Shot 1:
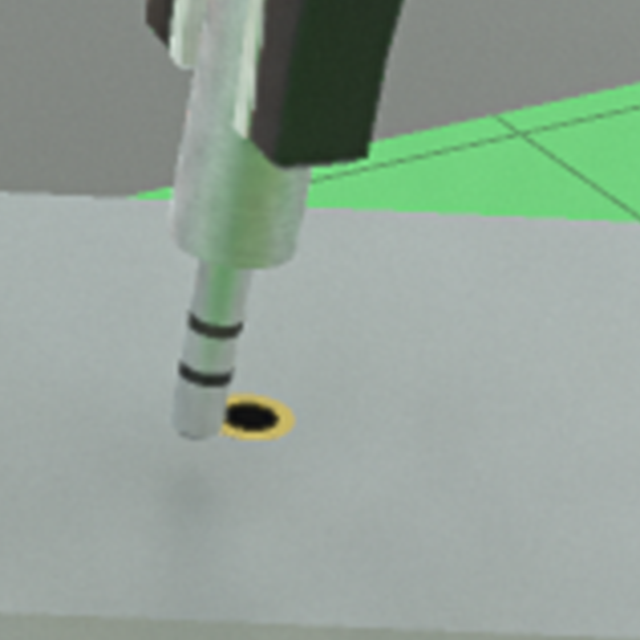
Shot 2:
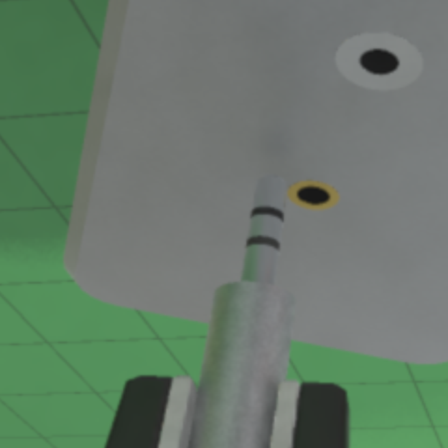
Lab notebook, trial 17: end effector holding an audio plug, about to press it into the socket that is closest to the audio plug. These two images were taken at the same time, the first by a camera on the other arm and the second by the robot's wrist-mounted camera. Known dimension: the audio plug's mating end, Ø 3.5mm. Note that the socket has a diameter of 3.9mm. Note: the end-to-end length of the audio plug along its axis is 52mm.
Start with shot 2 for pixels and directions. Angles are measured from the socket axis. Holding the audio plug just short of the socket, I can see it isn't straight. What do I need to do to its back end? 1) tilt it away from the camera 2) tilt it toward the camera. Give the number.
2

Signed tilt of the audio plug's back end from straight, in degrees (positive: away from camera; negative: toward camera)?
+5.2°

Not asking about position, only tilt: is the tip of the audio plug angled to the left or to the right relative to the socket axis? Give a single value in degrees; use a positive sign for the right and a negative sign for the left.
-1.2

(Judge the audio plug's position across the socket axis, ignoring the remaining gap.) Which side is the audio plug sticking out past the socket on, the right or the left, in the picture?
left

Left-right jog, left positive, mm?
-4.8 mm

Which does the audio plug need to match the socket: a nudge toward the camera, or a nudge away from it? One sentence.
It needs a nudge away from the camera.

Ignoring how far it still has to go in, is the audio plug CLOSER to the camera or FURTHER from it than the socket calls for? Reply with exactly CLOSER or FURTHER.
CLOSER
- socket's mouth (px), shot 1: [249, 417]
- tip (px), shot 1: [194, 430]
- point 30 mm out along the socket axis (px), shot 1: [293, 4]
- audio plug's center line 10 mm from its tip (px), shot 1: [220, 294]
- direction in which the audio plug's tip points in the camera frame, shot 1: [-0.15, 0.88, 0.46]
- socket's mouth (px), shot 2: [313, 195]
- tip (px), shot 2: [272, 180]
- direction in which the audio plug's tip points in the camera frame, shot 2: [0.03, -0.84, 0.55]
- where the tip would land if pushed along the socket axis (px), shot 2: [275, 164]
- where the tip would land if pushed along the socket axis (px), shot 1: [191, 458]

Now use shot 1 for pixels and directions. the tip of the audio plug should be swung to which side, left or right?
right

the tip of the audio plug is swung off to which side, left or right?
left
